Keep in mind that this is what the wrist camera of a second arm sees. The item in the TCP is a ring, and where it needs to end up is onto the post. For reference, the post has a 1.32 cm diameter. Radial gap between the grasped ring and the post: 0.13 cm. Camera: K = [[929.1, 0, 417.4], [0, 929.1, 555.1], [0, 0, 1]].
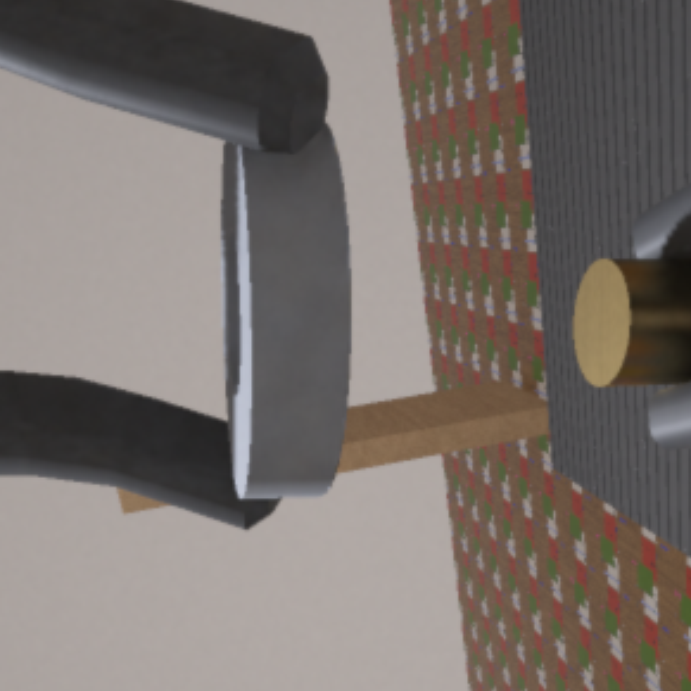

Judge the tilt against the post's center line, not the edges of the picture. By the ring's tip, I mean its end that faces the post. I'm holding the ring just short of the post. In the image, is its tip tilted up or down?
Down
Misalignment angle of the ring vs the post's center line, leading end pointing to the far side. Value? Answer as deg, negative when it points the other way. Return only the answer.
0
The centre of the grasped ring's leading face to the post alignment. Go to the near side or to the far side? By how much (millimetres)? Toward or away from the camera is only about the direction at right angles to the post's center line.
near side, 2 mm
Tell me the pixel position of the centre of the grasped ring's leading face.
(317, 315)
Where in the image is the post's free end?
(600, 323)
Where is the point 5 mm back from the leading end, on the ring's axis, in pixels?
(266, 314)
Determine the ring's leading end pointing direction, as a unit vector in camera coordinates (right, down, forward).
[0.97, -0.04, 0.26]
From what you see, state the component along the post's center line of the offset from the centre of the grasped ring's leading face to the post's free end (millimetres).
30 mm
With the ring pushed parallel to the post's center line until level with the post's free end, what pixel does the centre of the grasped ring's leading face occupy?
(590, 312)
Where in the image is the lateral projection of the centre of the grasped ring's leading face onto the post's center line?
(321, 328)
